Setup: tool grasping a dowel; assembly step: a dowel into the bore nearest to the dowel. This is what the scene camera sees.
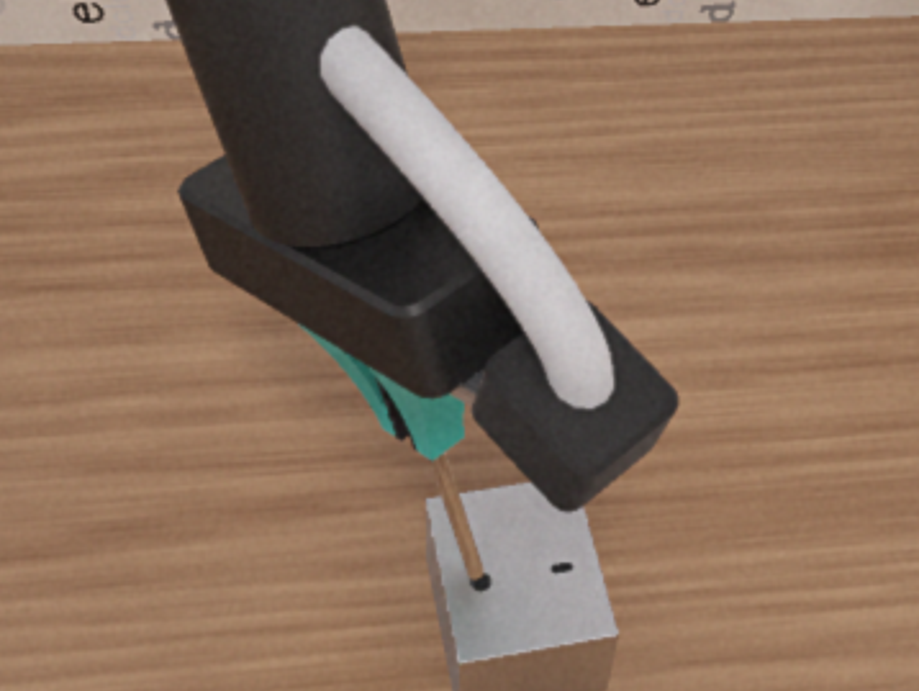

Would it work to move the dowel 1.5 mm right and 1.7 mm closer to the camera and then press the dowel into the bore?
Not yet. Tilt the dowel's upper end 14° right and 14° closer to the camera, pivoting on its lower end. Then make that move, and push it straight in.
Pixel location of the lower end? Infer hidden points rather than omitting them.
(476, 573)
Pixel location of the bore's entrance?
(480, 581)
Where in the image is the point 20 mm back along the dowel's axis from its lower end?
(460, 526)
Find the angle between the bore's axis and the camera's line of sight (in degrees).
29
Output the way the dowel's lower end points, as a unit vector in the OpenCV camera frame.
[0.17, 0.74, 0.65]
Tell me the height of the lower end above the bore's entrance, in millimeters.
1.9
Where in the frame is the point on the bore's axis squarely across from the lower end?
(481, 578)
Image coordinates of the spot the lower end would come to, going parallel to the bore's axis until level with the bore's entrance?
(476, 576)
